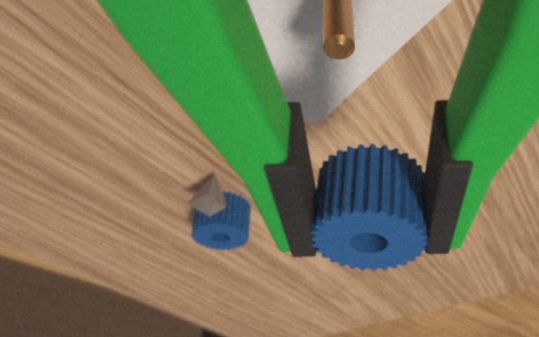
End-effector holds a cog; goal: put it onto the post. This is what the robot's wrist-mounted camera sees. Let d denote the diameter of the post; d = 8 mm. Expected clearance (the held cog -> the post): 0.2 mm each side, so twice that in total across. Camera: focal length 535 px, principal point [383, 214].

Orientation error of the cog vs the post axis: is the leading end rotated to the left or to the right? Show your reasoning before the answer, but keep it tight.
Leading end at [372, 179]
10 mm back along its center line: [370, 215]
If it were straight, that would be at [374, 215]
The difference has a component of 4.4 px to the left
At about 4.48 px/mm, that's 4.4 / 4.48 = 1.0 mm
Its tail end leans asin(1.0 / 10) = 6° that way, so its leading end points to the right
Answer: Right
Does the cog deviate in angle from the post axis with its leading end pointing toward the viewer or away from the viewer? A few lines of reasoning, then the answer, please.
If it were straight, the cog would be seen about 54° from end-on
It's seen about 52° from end-on
Its tail end leans 54 - 52 = 2° toward the viewer, so its leading end points away from the viewer
Answer: Away
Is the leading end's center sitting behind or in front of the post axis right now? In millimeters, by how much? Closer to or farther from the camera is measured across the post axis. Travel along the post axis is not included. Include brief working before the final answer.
Leading end at [372, 179], post at [339, 51]
Gap along the axis ≈ 32.0 mm
Pushed straight on, it lands at [365, 81]
Its miss has a component of 30.9 px away from the viewer
Scale that way ≈ 2.97 px/mm
Offset = 30.9 / 2.97 = 10.4 mm
Answer: 10.4 mm behind
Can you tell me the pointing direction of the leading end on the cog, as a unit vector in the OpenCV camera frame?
[0.03, -0.82, 0.56]
